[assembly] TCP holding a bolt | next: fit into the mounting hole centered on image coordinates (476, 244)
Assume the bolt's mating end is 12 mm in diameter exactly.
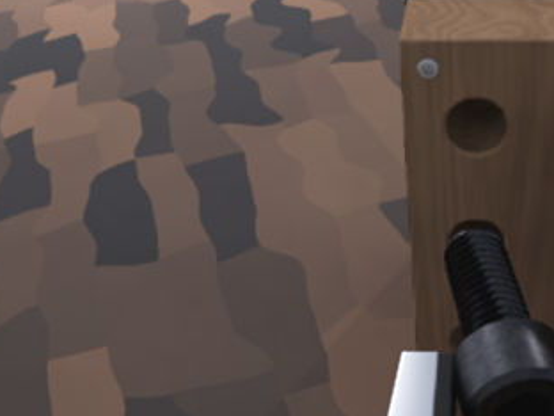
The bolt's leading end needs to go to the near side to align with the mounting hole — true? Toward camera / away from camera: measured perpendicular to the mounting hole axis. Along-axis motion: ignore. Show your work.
Leading end at (473, 252), mounting hole at (476, 244)
Gap along the axis ≈ 22.8 mm
Pushed straight in, it lands at (473, 186)
Its miss has a component of 58.4 px to the near side
Scale that way ≈ 3.86 px/mm
Offset = 58.4 / 3.86 = 15.1 mm
So: no
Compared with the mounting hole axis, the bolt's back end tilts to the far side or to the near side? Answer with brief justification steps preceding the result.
If it were straight, the bolt would be seen about 37° from end-on
It's seen about 40° from end-on
Its back end leans 40 - 37 = 3° to the far side, so its leading end points to the near side
So: far side
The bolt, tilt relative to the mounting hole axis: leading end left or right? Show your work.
Leading end at (473, 252)
30 mm back along its center line: (509, 366)
If it were straight, that would be at (473, 364)
The difference has a component of 35.6 px right
At about 6.24 px/mm, that's 35.6 / 6.24 = 5.7 mm
Its back end leans asin(5.7 / 30) = 11° that way, so its leading end points left
So: left
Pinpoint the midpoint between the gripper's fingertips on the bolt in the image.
(514, 371)
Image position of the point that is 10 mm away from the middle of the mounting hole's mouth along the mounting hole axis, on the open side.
(476, 273)
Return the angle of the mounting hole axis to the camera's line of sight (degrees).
36 deg
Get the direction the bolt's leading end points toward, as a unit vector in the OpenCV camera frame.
[-0.20, -0.57, 0.79]
